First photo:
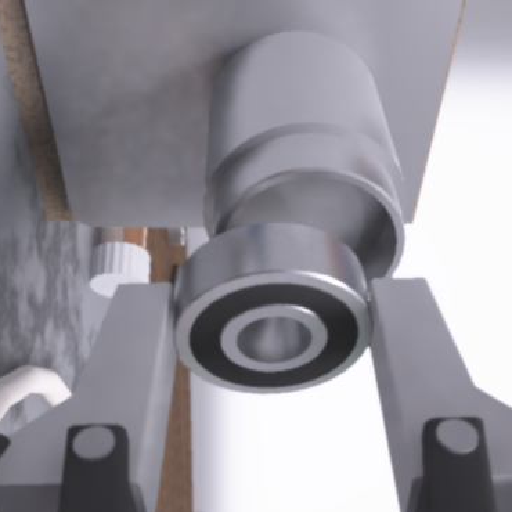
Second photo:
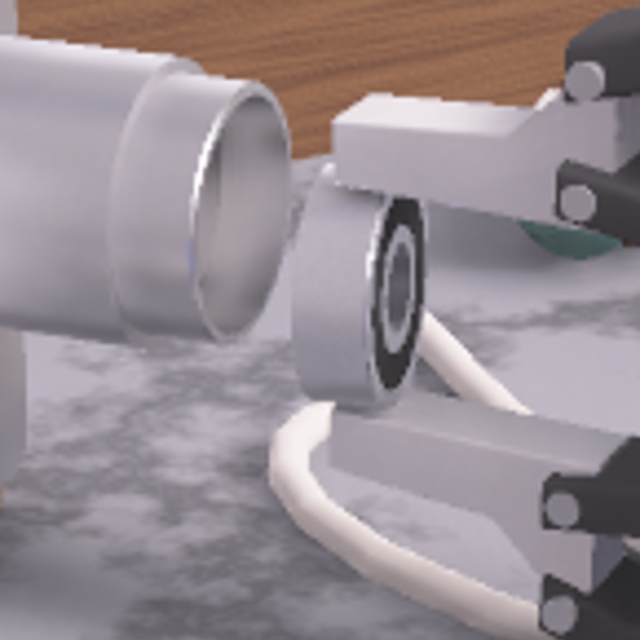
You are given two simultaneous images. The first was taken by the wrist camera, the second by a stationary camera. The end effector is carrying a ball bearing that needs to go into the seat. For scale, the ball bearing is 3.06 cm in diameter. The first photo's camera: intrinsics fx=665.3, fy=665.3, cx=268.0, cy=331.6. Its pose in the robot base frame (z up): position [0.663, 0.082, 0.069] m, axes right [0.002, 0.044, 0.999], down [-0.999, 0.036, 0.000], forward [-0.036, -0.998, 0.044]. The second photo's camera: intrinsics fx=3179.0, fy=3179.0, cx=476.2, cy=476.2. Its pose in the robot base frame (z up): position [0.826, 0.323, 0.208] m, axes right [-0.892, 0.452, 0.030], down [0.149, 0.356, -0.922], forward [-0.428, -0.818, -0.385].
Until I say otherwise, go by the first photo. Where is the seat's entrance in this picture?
(309, 252)

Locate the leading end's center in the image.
(270, 293)

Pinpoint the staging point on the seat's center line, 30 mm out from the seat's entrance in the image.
(324, 385)

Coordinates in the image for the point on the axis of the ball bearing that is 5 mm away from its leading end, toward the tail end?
(272, 317)

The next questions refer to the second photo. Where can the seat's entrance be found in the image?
(244, 215)

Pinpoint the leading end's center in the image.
(325, 282)

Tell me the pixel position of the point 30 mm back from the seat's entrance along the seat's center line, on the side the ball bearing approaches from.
(465, 245)

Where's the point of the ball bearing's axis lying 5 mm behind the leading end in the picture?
(363, 285)

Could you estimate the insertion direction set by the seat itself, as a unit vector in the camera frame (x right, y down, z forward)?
[-0.95, -0.15, 0.29]

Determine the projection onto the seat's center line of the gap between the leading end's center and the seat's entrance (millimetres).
12

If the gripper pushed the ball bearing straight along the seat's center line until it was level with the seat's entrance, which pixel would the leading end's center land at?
(241, 270)

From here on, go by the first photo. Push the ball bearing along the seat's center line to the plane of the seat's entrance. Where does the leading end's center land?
(268, 247)

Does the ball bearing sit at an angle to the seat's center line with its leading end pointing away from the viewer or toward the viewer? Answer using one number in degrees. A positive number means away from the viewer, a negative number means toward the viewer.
-5

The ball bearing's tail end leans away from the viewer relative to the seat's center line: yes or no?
yes

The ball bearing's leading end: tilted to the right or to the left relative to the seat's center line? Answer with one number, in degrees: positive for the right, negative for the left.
-1

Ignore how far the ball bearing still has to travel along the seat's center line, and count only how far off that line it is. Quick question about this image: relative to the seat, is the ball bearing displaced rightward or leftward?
It's displaced leftward.

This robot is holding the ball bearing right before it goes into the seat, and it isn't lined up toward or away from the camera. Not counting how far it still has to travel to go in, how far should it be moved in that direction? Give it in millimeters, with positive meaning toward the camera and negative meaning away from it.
-2 mm

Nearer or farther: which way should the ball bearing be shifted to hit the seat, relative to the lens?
Farther

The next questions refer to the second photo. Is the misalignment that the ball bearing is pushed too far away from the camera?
Yes

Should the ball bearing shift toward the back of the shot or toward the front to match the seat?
Toward the front

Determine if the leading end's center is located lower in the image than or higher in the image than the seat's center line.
lower
